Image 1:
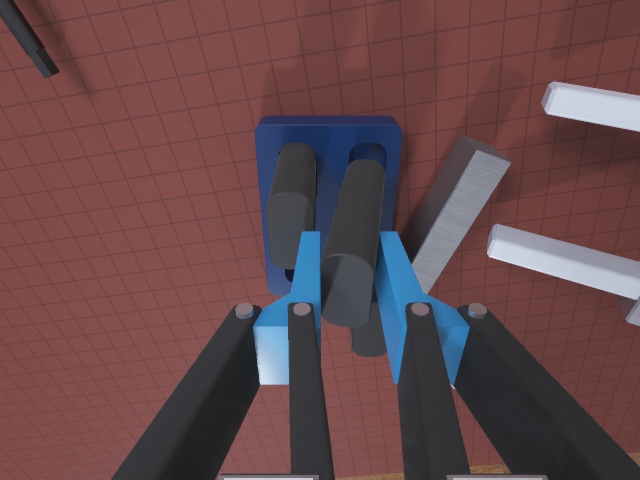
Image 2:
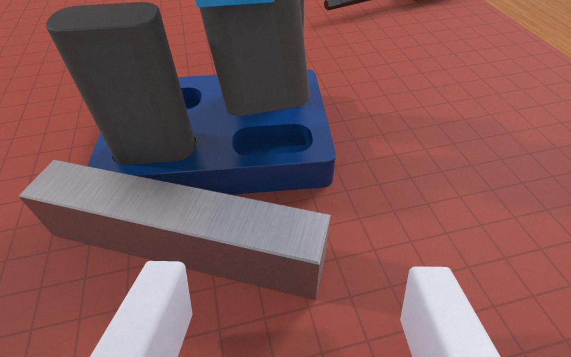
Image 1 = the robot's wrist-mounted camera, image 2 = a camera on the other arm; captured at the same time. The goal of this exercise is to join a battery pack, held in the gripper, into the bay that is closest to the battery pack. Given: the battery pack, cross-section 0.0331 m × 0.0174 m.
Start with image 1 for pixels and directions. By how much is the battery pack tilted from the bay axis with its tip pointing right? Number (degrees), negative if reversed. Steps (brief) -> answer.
Tip at (364, 192)
50 mm back along its center line: (351, 263)
If it were straight, that would be at (378, 252)
The difference has a component of 29.0 px left
At about 2.86 px/mm, that's 29.0 / 2.86 = 10.1 mm
Its rear end leans asin(10.1 / 50) = 12° that way, so its tip points right
=> +12
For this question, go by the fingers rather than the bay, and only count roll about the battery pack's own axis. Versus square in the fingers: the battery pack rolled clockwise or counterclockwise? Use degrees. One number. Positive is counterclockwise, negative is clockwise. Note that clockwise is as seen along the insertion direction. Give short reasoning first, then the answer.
Across its tip, its midline runs from (346, 190) to (382, 193)
Square in the fingers, that would run from (346, 190) to (382, 194)
So it's rolled about 1° counterclockwise
=> +1
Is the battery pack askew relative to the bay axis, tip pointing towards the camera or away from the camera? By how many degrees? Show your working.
Tip at (364, 192)
50 mm back along its center line: (351, 263)
If it were straight, that would be at (378, 252)
The difference has a component of 6.1 px away from the camera
At about 2.36 px/mm, that's 6.1 / 2.36 = 2.6 mm
Its rear end leans asin(2.6 / 50) = 3° that way, so its tip points towards the camera
=> towards, 3°
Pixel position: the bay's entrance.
(366, 176)
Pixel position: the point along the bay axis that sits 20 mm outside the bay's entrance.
(371, 193)
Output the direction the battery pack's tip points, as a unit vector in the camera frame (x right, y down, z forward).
[0.18, -0.60, 0.78]
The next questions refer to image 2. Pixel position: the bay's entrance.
(272, 139)
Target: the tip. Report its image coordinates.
(268, 102)
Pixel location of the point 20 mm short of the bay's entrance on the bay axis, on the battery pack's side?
(270, 100)
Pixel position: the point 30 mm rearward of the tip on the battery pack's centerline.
(253, 22)
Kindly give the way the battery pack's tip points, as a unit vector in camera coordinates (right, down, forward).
[0.14, 0.78, 0.61]
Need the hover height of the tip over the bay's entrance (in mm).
17.1 mm
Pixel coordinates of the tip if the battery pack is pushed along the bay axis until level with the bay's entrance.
(270, 134)
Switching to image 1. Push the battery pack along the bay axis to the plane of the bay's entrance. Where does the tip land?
(361, 177)
